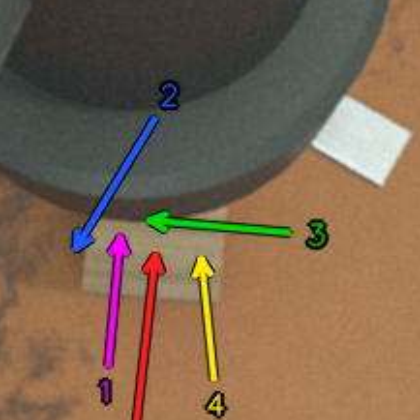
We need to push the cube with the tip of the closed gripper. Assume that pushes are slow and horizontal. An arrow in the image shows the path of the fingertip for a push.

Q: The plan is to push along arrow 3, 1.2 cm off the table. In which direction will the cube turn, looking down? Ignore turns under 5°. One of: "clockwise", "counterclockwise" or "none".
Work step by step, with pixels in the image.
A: The push goes from [288, 232] to [149, 220].
In the image, it goes mostly left.
The center of mass is at [157, 236].
The push's line passes above the center of mass.
Pushing left, above the center of mass, turns it counterclockwise.
Answer: counterclockwise
